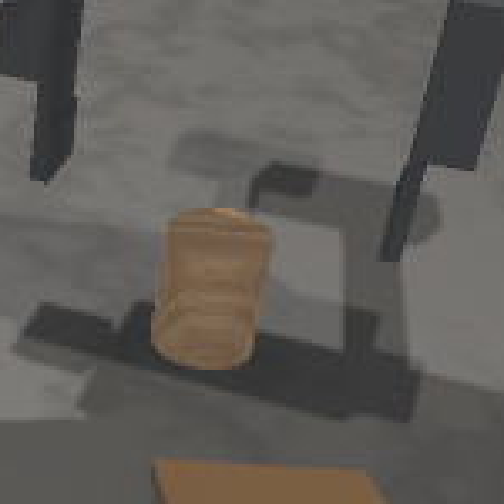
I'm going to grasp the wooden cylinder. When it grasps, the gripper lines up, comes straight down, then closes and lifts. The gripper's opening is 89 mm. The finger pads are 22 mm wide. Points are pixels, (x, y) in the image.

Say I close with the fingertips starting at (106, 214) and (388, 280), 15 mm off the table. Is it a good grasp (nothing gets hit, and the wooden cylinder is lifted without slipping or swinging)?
No
